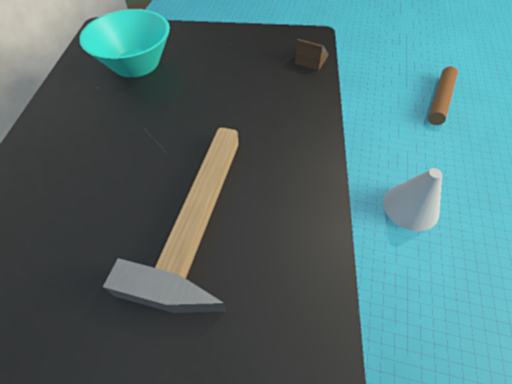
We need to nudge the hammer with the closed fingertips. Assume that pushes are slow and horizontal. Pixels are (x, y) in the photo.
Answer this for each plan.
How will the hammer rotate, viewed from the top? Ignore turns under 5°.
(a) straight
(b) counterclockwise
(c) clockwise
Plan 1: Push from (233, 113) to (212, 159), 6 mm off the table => a
